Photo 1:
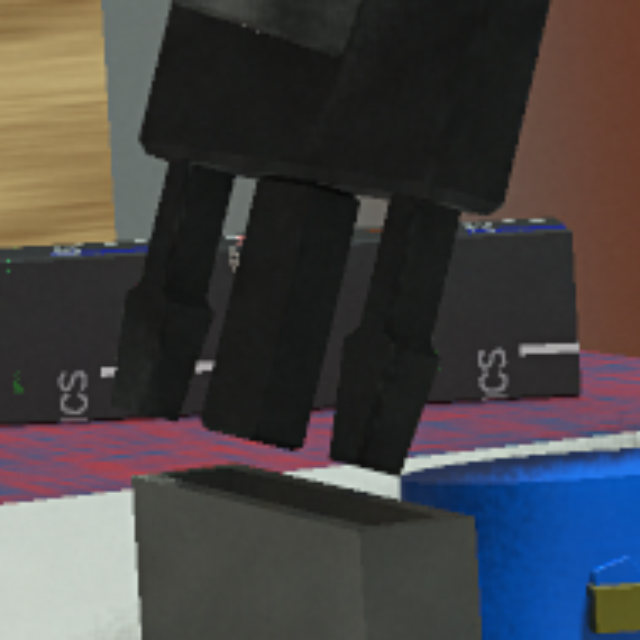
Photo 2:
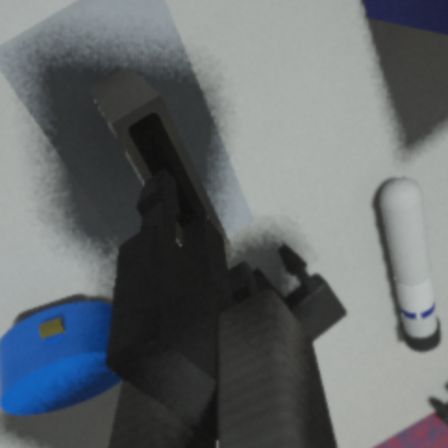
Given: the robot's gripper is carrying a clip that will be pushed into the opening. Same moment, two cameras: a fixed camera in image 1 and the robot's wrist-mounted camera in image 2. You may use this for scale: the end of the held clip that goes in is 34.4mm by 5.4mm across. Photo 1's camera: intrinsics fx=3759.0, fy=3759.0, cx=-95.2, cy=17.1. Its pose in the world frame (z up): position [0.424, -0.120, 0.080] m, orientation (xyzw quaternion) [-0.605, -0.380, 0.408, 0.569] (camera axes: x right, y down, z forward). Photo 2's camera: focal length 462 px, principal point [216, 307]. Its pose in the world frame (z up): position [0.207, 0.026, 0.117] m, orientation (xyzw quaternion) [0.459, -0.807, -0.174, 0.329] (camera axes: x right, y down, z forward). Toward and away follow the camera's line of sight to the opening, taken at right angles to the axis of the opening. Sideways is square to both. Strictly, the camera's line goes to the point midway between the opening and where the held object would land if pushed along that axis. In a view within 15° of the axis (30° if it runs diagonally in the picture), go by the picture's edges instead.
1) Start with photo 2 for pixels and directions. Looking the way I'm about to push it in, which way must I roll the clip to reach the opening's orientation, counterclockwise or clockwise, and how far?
Clockwise, 13°.
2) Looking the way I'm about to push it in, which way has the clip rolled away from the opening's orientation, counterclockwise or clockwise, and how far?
Counterclockwise, 13°.
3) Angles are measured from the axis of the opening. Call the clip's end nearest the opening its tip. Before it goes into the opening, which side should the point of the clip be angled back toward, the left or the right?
It should be angled back toward the left.
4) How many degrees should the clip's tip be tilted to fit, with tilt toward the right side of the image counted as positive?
-18°
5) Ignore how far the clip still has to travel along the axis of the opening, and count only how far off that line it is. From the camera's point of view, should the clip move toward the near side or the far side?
Toward the near side.
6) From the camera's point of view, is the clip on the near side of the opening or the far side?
The far side.
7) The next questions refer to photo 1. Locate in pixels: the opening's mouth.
[293, 495]
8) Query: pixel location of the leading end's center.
[249, 440]
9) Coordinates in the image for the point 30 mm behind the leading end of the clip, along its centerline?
[334, 81]
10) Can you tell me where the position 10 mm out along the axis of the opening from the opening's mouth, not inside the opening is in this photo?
[286, 369]
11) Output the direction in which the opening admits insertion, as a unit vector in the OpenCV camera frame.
[0.06, 1.00, 0.02]
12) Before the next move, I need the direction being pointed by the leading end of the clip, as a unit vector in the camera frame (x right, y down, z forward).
[-0.24, 0.97, -0.09]
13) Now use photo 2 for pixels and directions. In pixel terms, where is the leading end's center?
[202, 230]
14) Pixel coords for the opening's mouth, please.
[182, 198]
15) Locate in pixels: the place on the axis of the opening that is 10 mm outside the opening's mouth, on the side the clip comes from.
[199, 220]
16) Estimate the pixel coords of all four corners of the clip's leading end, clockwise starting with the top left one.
[142, 184], [164, 168], [253, 269], [233, 280]
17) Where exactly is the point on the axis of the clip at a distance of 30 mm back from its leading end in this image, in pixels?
[213, 341]
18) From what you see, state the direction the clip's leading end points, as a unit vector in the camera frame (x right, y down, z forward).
[-0.08, -0.71, 0.70]
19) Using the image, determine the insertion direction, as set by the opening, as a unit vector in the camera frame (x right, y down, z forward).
[-0.37, -0.58, 0.72]
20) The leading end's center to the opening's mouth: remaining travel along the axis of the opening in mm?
3.7 mm
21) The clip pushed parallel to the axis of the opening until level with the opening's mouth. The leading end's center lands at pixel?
[196, 222]
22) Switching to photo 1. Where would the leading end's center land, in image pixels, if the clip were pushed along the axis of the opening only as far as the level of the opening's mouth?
[252, 486]
